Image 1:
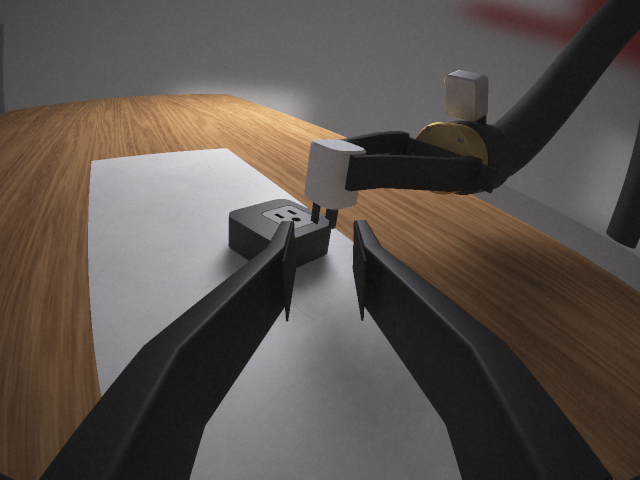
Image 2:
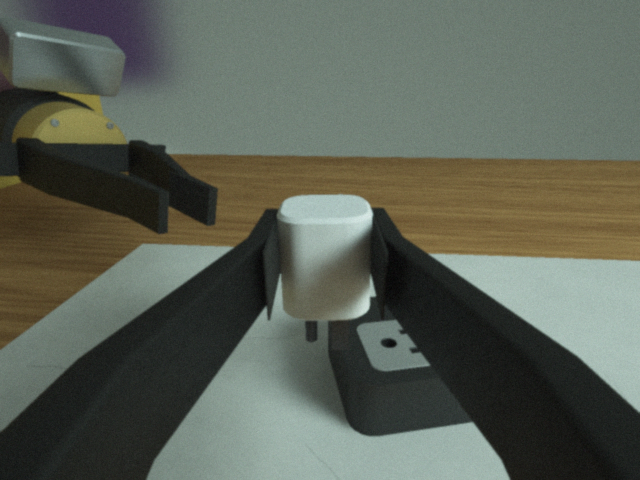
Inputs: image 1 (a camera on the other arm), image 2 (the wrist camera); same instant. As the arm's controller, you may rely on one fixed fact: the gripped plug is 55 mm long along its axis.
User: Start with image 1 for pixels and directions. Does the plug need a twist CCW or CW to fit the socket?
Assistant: It needs a 10° twist CCW.
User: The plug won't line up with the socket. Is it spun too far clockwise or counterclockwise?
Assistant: It's spun 10° too far clockwise.
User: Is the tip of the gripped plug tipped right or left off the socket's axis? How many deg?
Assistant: 0°
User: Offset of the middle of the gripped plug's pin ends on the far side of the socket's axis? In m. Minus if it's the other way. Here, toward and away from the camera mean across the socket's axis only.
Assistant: -0.0197
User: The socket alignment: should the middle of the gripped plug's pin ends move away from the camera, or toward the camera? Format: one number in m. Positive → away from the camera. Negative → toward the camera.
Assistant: 0.0197
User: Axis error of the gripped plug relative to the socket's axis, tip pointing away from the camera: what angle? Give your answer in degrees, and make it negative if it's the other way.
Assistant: 0
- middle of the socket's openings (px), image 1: (290, 216)
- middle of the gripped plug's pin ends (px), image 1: (326, 224)
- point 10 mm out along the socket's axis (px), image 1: (291, 203)
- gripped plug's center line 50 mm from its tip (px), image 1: (337, 152)
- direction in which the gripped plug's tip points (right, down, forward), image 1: [-0.13, 0.87, 0.48]
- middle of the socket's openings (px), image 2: (402, 341)
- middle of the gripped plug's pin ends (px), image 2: (326, 339)
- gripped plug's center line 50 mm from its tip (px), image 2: (324, 219)
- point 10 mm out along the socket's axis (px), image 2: (404, 320)
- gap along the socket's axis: 0.0064 m
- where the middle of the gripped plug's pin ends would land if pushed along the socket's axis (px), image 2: (326, 352)
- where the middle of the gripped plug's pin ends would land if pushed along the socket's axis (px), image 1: (324, 232)
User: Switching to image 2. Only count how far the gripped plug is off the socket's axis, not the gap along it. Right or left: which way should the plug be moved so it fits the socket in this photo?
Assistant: right
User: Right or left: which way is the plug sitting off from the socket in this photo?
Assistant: left
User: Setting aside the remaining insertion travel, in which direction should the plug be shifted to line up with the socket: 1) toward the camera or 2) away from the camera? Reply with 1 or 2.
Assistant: 2
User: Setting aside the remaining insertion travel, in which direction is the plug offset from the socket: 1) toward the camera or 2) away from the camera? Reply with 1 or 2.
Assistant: 1
